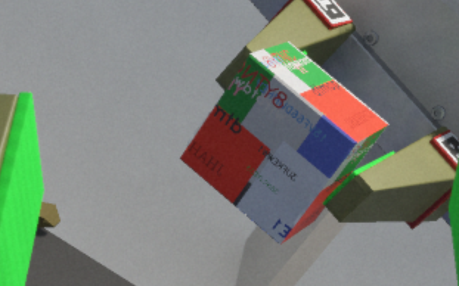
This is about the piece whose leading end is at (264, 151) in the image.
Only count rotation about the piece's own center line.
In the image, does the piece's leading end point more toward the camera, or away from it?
toward
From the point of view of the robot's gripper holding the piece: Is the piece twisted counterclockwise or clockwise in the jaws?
clockwise
